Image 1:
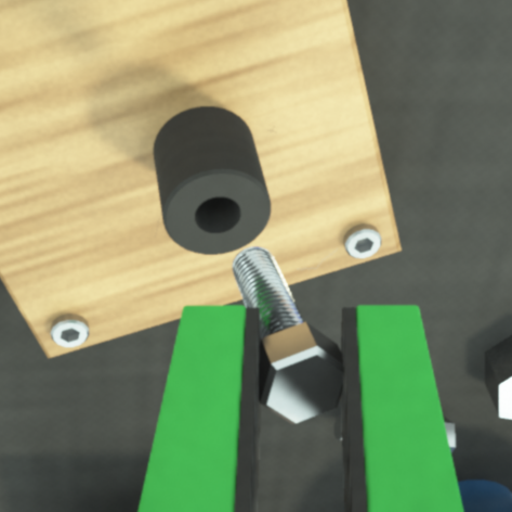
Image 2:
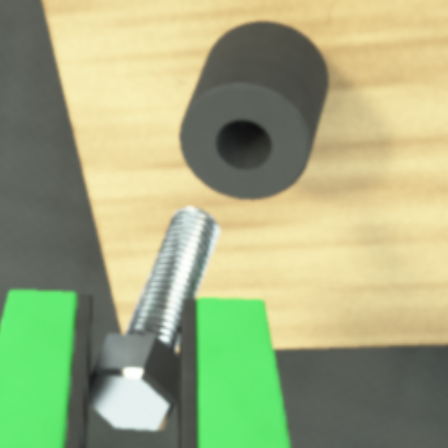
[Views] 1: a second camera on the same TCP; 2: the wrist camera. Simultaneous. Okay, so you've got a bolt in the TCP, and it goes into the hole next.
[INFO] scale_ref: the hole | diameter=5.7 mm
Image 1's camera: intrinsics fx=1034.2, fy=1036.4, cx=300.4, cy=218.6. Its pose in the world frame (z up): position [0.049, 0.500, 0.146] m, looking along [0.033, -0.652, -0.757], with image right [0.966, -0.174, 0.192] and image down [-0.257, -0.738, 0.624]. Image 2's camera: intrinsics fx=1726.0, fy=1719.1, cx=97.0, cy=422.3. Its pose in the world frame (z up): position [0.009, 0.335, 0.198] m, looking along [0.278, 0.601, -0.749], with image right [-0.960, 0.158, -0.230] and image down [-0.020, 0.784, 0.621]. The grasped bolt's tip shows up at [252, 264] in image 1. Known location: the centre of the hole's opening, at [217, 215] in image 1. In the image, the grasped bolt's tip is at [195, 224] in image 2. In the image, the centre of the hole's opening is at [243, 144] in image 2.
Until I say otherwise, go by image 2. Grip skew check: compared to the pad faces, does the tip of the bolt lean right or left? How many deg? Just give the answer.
15 degrees right

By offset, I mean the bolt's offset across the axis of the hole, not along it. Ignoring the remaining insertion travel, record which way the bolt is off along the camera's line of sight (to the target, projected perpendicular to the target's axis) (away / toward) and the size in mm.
Away, 2.7 mm

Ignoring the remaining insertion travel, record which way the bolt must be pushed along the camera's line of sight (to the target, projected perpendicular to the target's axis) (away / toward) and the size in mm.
Toward, 2.7 mm

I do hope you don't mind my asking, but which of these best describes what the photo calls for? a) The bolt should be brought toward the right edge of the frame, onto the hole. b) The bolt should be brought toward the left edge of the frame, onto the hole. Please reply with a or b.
a

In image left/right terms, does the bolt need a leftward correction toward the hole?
No

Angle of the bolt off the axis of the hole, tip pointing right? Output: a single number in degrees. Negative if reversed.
+1

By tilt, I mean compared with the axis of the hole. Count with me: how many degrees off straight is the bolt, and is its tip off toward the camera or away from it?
11 degrees, toward the camera.

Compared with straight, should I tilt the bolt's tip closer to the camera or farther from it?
Farther from the camera.
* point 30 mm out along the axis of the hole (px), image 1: [257, 401]
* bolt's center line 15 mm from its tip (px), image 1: [284, 338]
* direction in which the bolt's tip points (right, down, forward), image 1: [-0.25, -0.46, 0.85]
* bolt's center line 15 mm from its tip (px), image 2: [153, 335]
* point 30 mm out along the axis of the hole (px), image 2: [186, 316]
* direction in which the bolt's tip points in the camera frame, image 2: [0.29, -0.74, 0.60]
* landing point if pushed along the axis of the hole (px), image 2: [218, 161]
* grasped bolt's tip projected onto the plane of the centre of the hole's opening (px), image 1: [237, 198]
